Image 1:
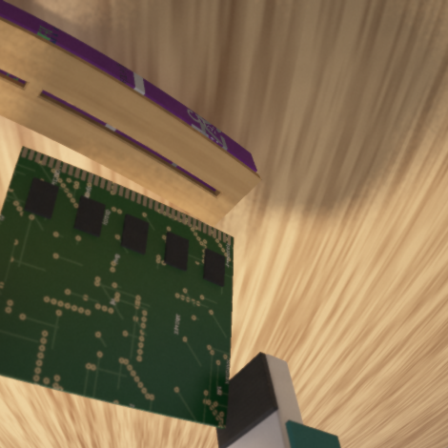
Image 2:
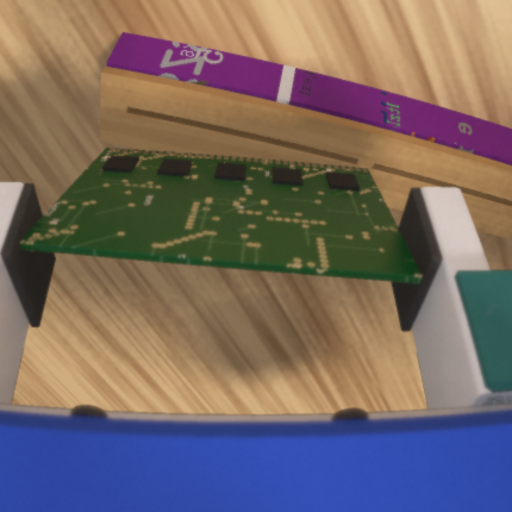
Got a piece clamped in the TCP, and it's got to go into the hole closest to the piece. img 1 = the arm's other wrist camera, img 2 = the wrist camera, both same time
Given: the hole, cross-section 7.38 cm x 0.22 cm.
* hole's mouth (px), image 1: (139, 146)
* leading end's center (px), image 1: (136, 193)
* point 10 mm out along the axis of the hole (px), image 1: (145, 161)
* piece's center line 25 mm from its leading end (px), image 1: (126, 264)
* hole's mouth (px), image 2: (241, 135)
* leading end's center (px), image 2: (236, 159)
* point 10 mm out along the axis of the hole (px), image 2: (236, 154)
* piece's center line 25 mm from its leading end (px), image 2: (230, 189)
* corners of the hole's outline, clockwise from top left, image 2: (129, 108), (355, 159), (352, 164), (129, 114)
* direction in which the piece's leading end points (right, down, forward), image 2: [0.08, -0.41, 0.91]
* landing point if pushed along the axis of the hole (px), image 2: (246, 119)
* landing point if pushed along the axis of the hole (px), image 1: (127, 160)

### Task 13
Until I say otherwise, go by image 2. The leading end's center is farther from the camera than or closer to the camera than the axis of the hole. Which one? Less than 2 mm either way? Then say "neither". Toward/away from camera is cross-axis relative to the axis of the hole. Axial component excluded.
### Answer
closer

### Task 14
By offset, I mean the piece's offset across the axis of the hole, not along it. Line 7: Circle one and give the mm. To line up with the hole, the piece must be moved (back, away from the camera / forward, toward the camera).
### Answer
Back, away from the camera, 6 mm

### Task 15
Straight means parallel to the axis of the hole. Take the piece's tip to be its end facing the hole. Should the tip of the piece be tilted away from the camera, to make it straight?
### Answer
No

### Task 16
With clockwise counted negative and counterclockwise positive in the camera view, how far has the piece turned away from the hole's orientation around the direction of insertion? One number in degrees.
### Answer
+8°

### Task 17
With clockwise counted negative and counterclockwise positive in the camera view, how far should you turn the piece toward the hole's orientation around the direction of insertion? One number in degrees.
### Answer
-8°

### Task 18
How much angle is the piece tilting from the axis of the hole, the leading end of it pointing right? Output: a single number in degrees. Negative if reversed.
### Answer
-1

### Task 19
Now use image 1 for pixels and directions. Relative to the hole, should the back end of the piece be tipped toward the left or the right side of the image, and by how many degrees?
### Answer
Toward the right side, 18 degrees
